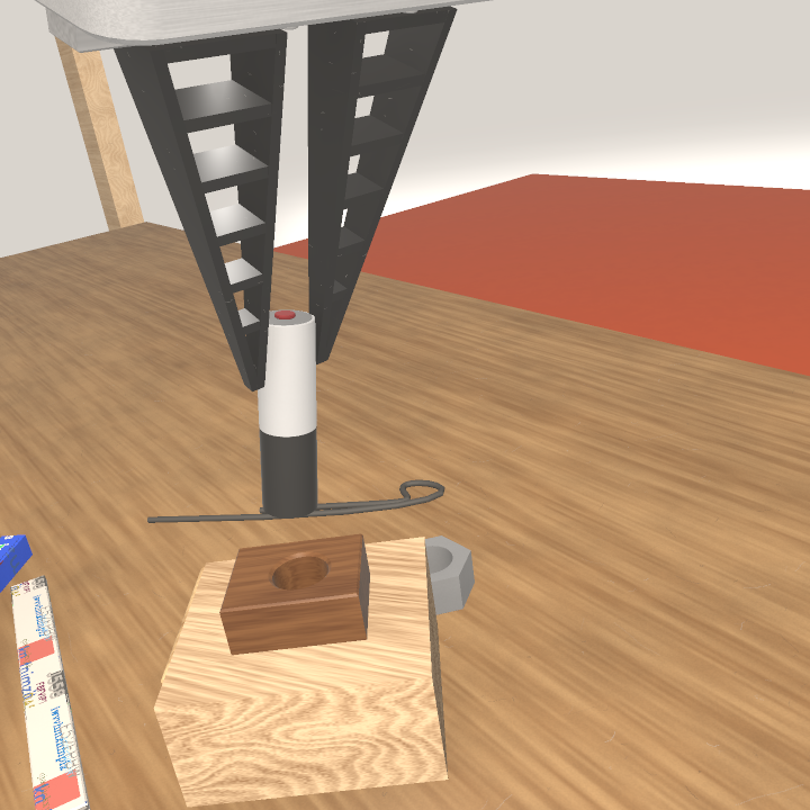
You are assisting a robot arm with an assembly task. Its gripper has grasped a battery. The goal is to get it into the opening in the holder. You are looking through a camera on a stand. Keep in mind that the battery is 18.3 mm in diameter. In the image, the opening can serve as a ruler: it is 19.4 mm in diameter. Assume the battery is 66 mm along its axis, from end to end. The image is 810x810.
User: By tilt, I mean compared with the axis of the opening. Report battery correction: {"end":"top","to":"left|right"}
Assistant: {"end":"top","to":"left"}
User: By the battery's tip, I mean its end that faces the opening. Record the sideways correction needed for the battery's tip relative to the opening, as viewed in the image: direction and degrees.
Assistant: Right, 10°
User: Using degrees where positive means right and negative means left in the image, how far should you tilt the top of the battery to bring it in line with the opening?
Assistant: -10°
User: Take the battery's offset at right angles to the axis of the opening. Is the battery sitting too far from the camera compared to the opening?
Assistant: Yes
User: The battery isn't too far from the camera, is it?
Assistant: Yes, it is.
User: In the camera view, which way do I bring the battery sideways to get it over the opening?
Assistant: To the left
